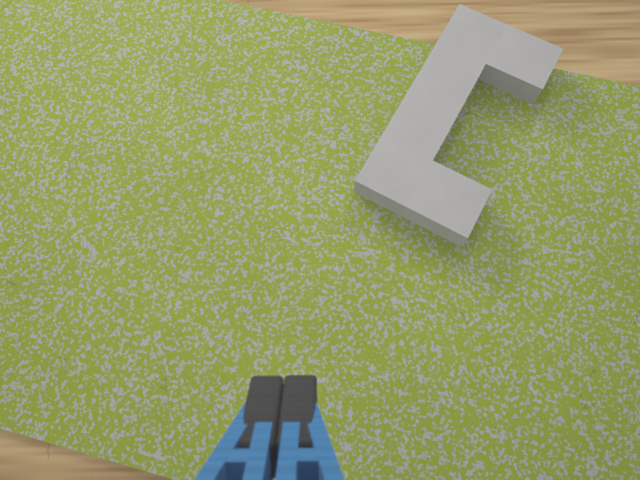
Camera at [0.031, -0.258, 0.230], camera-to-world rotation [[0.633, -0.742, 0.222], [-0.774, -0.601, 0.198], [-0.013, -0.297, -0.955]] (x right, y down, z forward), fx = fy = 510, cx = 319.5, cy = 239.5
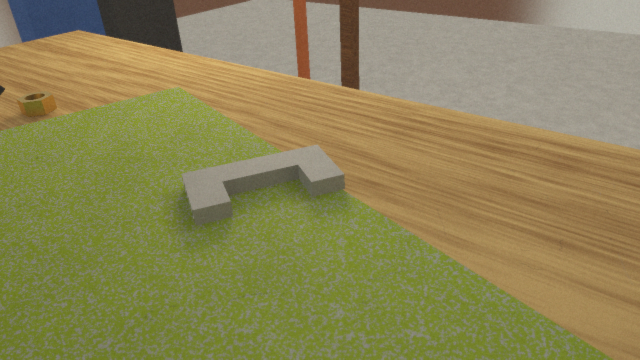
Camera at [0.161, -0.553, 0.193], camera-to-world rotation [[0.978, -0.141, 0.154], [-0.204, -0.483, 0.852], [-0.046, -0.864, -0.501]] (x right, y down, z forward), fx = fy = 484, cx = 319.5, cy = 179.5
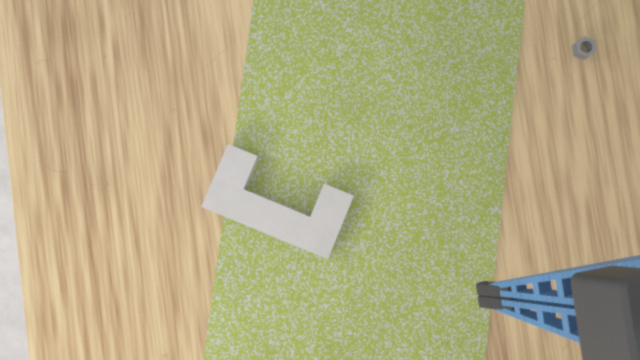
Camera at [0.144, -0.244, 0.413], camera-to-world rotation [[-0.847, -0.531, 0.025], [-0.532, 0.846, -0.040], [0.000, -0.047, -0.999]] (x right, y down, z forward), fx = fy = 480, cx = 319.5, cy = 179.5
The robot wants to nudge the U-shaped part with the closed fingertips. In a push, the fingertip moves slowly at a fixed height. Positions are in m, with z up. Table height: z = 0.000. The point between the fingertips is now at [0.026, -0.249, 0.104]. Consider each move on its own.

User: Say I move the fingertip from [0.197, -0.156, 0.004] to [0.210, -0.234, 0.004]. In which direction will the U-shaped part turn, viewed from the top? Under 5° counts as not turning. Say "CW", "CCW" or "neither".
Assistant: CW

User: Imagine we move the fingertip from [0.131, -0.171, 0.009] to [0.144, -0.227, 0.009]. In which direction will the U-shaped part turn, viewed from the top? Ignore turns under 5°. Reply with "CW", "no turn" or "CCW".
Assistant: CCW

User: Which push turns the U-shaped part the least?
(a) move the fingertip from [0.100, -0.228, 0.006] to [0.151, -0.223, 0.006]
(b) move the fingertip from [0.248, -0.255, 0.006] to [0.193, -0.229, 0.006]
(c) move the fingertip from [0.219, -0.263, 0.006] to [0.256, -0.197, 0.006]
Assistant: (a)

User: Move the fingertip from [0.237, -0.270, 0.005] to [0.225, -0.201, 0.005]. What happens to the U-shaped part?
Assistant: It slides, and turns counterclockwise by about 35° (seen from above).

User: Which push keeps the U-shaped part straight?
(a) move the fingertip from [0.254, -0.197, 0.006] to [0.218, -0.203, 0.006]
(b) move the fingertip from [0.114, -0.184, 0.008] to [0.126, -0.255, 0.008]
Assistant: (a)

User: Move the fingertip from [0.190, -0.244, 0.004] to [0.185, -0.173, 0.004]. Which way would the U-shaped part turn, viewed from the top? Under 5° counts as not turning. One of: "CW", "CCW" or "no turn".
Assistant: CCW

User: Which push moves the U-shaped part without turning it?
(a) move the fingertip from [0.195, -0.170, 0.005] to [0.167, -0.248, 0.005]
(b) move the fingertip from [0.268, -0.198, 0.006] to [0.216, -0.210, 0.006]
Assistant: (b)

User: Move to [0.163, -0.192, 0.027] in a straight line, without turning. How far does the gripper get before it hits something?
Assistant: All the way
